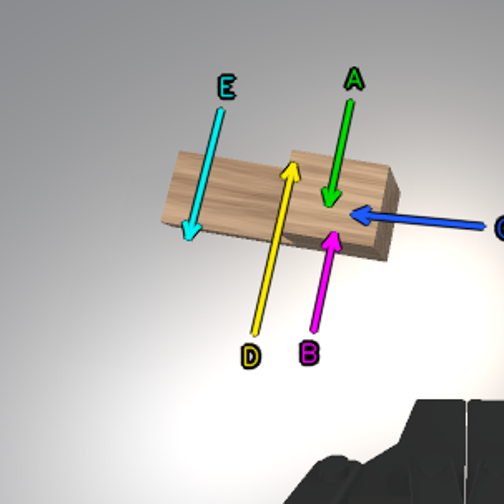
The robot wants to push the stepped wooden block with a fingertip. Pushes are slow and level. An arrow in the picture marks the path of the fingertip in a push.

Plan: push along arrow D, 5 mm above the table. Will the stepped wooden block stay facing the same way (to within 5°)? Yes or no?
No
